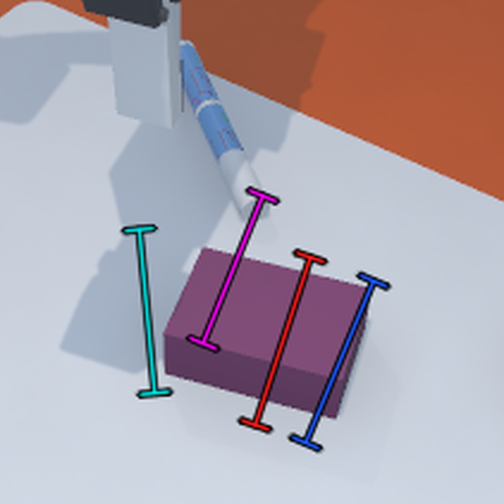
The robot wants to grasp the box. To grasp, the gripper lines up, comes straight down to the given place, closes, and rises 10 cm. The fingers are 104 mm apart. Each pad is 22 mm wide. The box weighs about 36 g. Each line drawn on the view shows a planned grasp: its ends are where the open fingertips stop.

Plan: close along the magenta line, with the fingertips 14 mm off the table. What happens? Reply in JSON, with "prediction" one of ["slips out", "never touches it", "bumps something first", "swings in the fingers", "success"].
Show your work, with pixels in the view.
Open fingertips: [203, 343] and [262, 195]
Way in: a finger hits the box at [225, 326].
Answer: {"prediction": "bumps something first"}
